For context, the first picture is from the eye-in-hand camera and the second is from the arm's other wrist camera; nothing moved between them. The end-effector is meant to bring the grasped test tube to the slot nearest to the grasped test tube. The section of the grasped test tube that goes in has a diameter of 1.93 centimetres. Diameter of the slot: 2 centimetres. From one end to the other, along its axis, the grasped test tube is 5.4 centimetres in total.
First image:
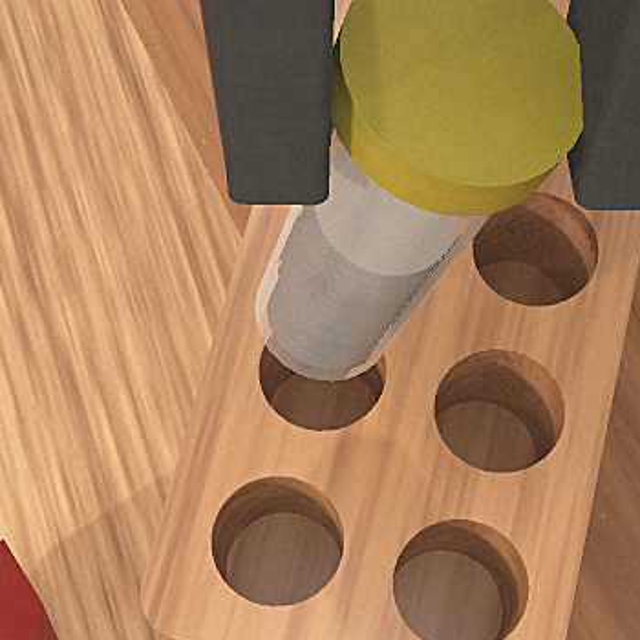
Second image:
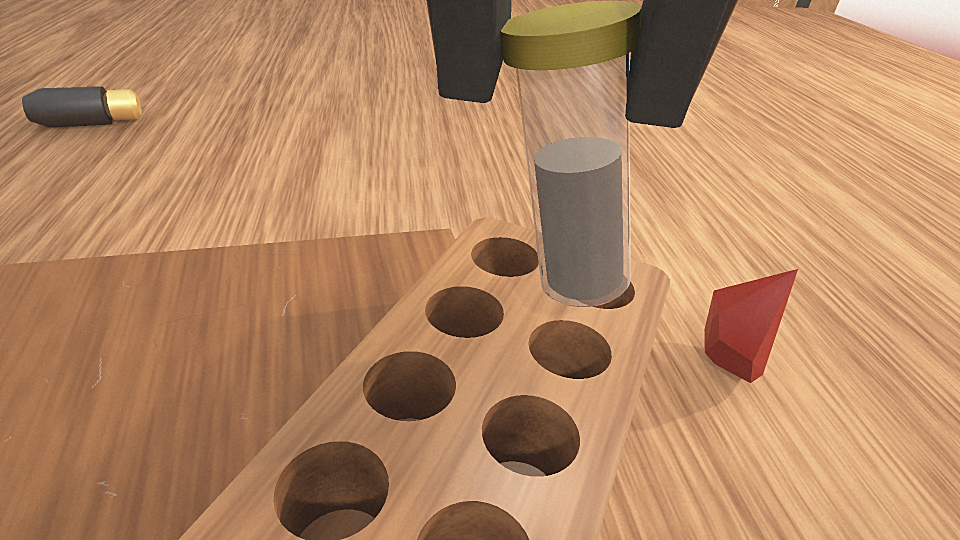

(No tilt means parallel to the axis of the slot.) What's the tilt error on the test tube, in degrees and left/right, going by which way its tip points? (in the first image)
14° left
